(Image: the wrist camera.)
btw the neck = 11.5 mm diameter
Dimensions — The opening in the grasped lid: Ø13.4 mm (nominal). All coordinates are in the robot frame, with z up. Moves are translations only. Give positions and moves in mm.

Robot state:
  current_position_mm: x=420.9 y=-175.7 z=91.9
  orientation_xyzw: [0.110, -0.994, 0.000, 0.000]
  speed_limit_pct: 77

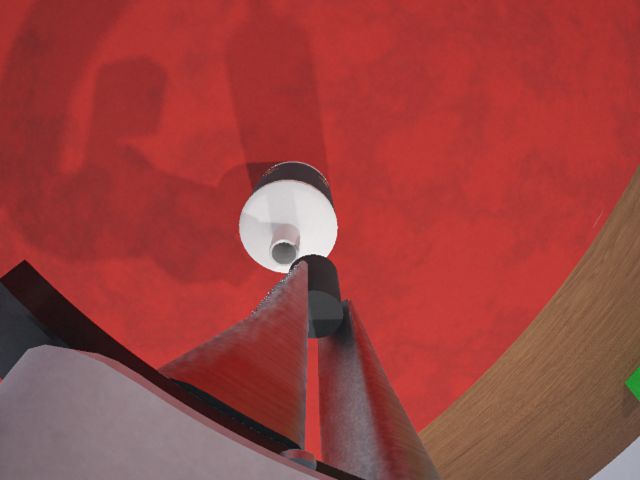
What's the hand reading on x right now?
420.9 mm
